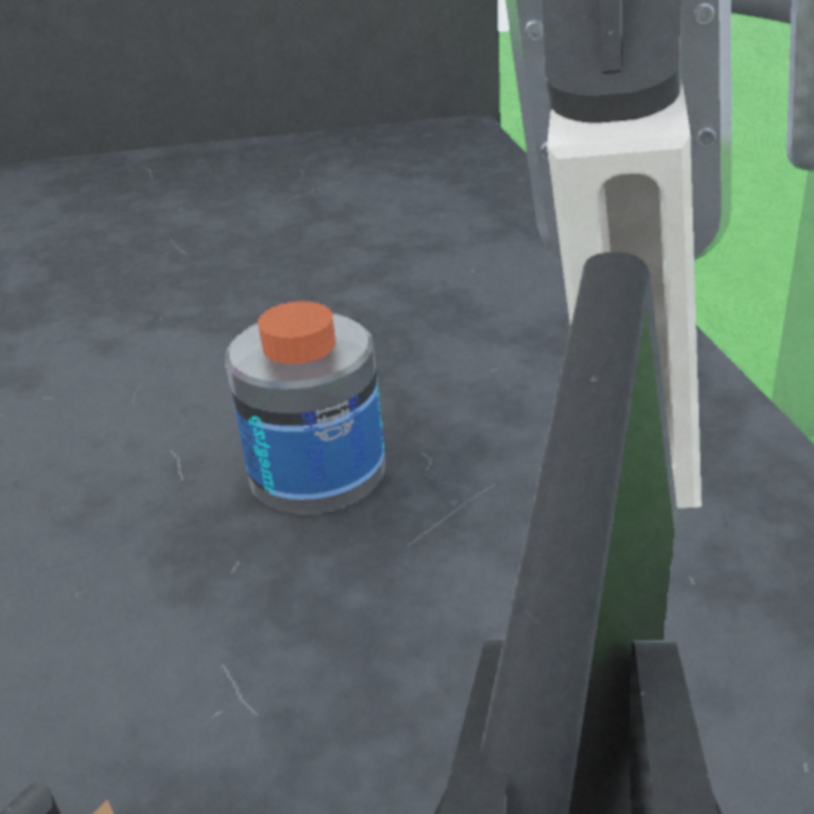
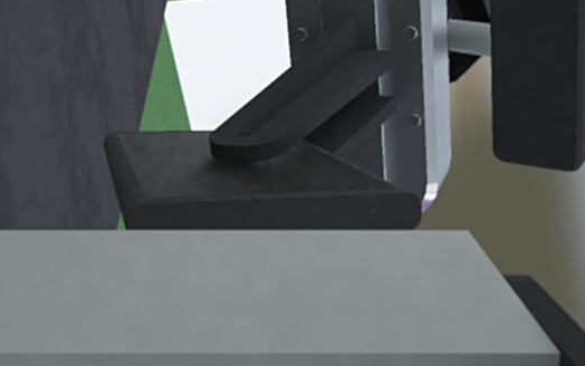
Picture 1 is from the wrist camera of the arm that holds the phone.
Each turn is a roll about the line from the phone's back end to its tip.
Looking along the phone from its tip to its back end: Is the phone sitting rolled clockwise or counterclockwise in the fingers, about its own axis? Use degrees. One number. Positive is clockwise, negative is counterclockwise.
8
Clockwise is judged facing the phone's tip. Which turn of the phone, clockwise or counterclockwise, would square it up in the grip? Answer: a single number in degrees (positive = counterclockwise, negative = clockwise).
8
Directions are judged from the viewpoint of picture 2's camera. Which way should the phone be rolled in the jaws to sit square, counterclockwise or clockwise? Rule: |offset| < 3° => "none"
Counterclockwise
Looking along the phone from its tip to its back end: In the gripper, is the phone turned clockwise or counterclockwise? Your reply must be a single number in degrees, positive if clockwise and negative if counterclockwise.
8
